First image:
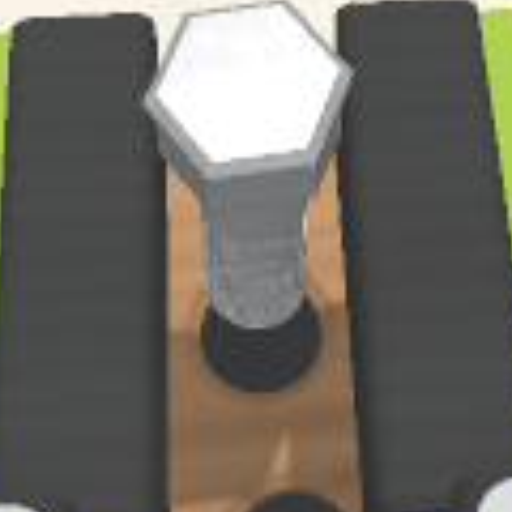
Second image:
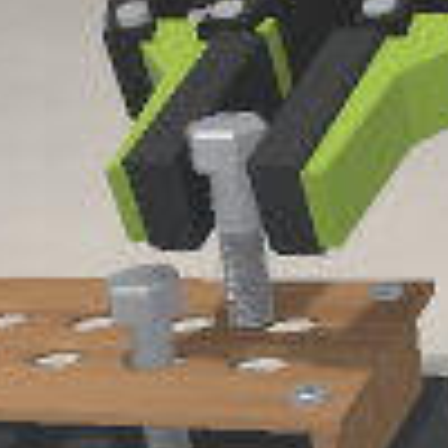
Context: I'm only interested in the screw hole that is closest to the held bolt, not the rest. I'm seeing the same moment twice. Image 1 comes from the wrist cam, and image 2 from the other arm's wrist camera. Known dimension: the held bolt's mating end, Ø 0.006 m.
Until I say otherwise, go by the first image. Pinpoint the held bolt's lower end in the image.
(256, 282)

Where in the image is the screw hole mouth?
(260, 328)

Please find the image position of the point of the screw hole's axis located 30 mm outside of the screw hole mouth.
(250, 108)

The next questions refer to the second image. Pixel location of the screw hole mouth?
(258, 358)

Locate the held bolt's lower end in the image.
(251, 319)

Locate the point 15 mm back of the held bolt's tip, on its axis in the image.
(237, 208)

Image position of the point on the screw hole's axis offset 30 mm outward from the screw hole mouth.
(229, 135)

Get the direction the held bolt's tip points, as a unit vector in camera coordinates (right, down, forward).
[0.13, 0.92, 0.36]

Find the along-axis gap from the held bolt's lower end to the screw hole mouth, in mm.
5.7 mm

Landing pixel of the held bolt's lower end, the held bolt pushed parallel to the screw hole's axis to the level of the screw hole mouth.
(257, 360)

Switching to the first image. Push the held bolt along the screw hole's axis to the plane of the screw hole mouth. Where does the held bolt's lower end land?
(258, 318)

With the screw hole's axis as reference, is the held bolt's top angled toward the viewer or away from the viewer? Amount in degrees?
0 degrees

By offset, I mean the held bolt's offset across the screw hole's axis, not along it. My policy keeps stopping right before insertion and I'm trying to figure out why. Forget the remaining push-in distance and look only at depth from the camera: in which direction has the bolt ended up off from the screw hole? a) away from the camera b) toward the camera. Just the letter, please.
a

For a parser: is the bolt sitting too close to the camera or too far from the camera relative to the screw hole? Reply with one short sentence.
It is too far from the camera.

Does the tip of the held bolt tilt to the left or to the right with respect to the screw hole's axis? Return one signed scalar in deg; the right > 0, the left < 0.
0

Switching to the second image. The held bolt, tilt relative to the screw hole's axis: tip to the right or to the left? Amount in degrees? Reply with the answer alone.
0 degrees

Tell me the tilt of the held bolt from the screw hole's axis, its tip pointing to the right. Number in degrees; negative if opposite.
0
